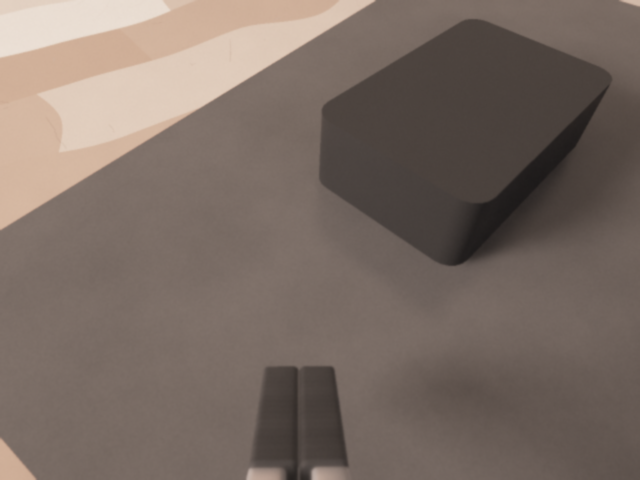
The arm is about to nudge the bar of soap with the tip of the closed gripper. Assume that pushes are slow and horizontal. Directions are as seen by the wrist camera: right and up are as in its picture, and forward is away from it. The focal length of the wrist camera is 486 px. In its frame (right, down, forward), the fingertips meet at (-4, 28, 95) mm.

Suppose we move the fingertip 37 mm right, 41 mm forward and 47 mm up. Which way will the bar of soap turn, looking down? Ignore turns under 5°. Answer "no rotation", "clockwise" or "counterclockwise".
no rotation

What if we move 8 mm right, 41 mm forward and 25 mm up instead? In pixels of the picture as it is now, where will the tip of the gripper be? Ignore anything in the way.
(334, 251)

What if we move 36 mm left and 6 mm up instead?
(115, 354)

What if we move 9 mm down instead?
(299, 429)

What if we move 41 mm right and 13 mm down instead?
(509, 448)

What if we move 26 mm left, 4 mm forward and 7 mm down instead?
(171, 412)
